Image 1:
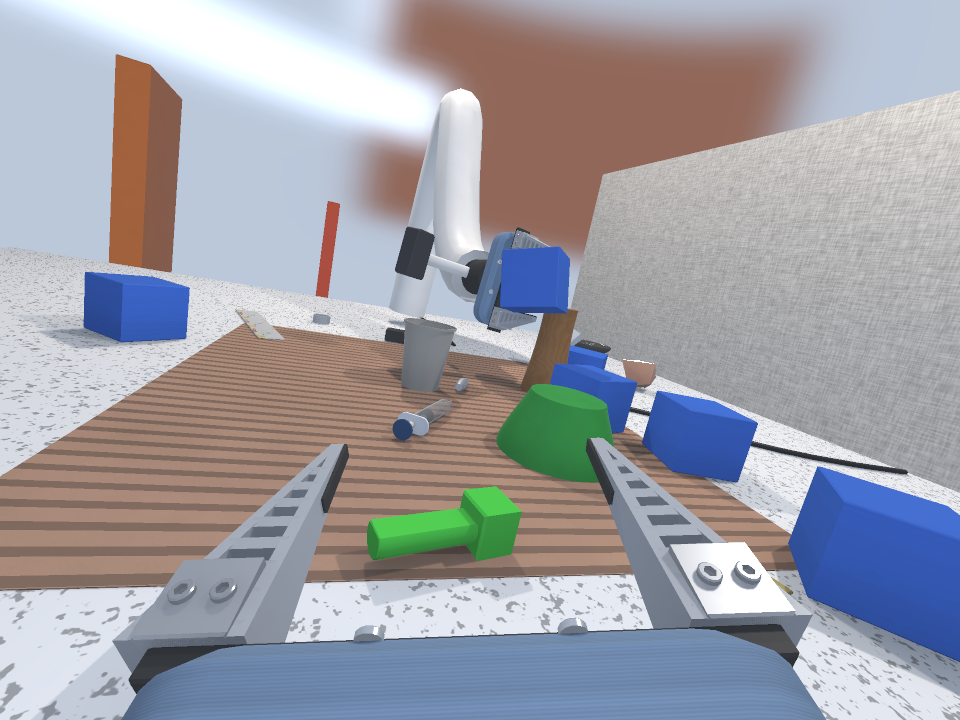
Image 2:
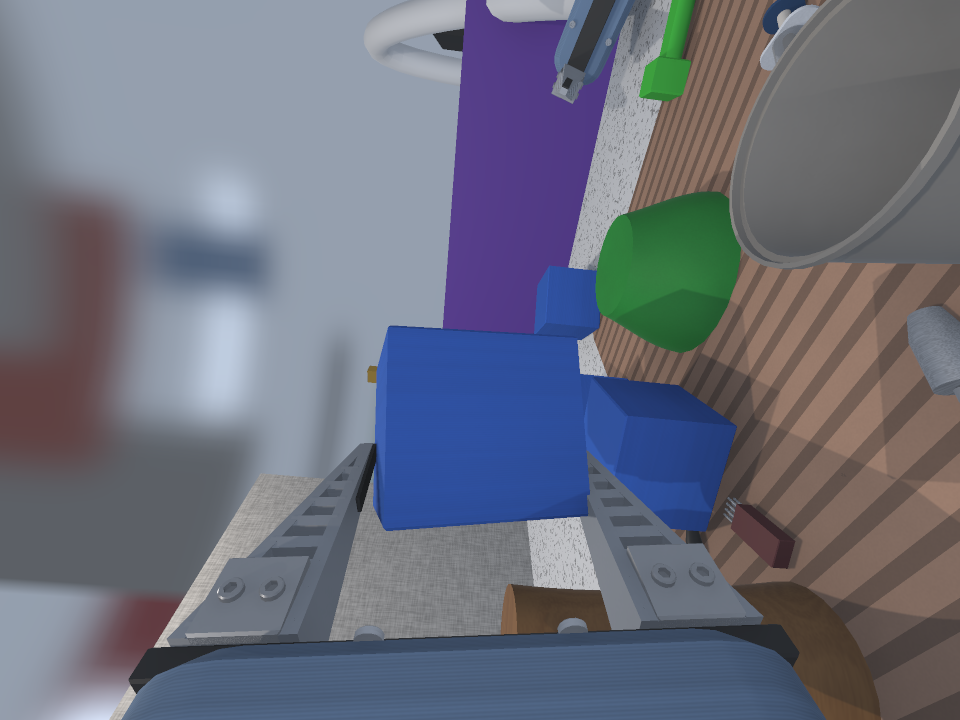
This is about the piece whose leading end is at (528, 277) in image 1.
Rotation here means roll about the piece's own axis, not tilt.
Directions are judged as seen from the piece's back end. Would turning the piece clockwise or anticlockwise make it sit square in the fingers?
anticlockwise

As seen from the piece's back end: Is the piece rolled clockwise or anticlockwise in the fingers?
clockwise

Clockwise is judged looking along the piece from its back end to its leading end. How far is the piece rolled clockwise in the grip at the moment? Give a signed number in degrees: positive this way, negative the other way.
15

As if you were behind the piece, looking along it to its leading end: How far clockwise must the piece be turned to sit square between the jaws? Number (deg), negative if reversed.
-15
